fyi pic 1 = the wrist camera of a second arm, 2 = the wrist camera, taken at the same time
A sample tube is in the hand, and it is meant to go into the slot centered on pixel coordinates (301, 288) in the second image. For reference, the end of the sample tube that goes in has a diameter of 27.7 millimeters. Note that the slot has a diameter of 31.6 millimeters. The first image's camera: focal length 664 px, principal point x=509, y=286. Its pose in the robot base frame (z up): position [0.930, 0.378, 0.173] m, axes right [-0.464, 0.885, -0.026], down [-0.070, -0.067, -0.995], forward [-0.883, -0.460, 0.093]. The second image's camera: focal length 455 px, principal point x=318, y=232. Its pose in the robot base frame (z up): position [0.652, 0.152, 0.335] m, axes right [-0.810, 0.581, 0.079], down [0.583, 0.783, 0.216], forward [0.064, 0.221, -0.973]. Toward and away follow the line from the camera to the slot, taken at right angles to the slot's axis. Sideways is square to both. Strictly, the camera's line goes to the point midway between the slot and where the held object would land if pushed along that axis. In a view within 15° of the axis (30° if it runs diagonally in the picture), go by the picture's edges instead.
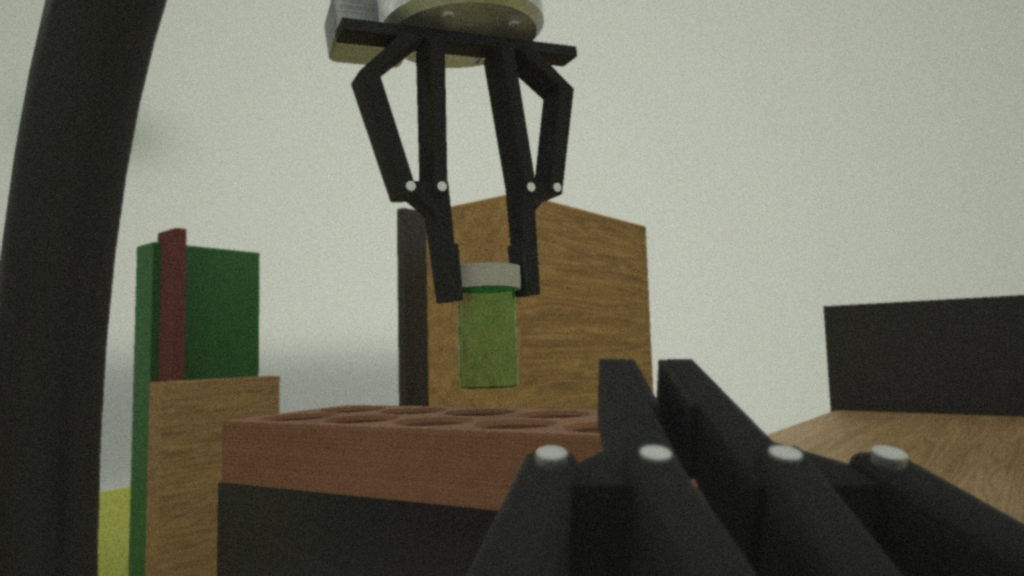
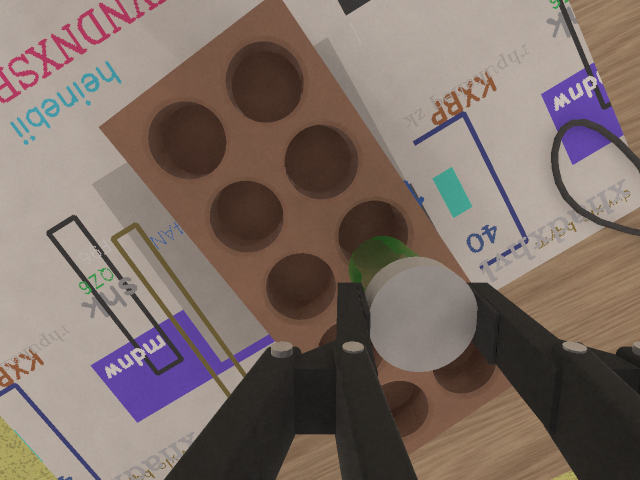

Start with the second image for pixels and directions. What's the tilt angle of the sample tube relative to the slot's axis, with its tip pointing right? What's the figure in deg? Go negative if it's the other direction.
-1
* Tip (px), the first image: x=489, y=387
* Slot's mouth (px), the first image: x=433, y=421
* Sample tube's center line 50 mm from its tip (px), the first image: x=486, y=283
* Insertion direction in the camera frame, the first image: [0.03, 1.00, -0.09]
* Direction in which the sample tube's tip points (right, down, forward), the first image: [0.03, 0.99, -0.12]
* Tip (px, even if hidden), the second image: x=380, y=267
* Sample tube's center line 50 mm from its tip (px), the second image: x=415, y=310
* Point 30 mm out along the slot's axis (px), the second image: x=304, y=314
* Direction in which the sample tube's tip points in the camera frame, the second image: [-0.09, -0.19, 0.98]
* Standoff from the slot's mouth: 12.4 mm
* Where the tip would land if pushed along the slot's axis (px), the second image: x=374, y=259
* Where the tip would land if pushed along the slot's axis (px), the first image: x=489, y=413

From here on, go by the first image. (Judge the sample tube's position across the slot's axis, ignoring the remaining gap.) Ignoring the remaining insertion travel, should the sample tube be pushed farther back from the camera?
No.

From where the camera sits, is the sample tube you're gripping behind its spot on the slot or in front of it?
Behind
